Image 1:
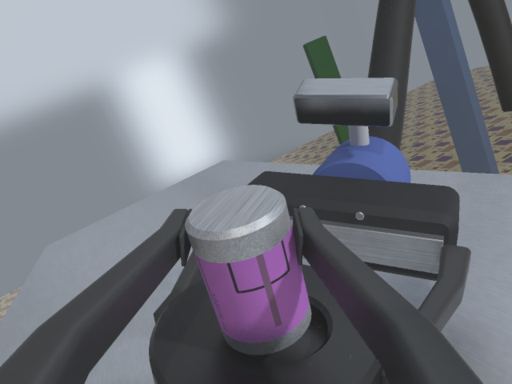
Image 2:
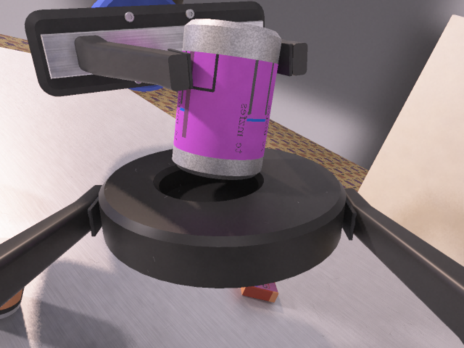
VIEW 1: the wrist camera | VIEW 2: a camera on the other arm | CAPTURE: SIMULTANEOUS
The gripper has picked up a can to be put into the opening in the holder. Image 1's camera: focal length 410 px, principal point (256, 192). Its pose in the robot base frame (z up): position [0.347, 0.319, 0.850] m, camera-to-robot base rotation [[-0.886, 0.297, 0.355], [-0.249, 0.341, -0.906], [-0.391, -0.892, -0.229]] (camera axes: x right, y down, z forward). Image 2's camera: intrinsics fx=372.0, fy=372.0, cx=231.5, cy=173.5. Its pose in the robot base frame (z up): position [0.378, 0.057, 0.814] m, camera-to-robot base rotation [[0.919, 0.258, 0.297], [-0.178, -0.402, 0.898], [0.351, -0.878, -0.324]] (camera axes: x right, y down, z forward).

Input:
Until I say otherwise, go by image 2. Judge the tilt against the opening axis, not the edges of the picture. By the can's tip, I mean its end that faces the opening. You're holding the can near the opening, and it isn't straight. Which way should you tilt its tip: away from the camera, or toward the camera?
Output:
away
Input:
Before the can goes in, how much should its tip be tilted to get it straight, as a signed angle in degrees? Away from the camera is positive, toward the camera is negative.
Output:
+6°
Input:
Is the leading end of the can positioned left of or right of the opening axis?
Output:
right
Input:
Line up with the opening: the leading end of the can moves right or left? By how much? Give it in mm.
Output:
left, 3.0 mm
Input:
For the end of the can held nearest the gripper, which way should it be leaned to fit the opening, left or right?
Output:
left
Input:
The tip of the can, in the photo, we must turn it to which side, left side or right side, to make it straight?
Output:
right
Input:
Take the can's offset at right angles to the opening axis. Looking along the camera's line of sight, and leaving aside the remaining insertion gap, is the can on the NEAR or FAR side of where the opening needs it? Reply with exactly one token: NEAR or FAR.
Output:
FAR
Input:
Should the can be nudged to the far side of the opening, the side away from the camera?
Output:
No
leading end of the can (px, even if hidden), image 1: (267, 322)
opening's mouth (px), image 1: (278, 322)
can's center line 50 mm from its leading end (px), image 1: (235, 211)
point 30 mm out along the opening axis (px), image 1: (274, 257)
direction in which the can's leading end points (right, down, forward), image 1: [0.23, 0.88, 0.41]
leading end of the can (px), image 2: (216, 167)
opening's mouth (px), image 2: (208, 178)
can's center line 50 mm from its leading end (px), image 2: (233, 34)
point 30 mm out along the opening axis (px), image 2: (207, 100)
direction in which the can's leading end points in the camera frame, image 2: [-0.13, 0.96, 0.26]
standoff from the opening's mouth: 2.7 mm
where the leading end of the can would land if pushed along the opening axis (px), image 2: (216, 174)
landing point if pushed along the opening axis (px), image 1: (268, 328)
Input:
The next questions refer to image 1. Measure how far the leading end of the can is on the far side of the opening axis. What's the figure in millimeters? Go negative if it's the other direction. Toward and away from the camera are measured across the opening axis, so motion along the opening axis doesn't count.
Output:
-2.8
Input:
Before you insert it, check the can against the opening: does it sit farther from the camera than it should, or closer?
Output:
Closer
